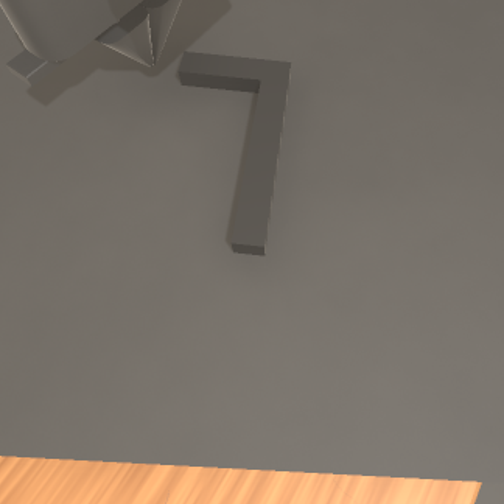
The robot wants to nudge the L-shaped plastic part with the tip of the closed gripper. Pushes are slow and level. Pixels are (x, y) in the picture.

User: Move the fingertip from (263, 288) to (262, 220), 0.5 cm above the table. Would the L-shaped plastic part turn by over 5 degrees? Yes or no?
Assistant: No
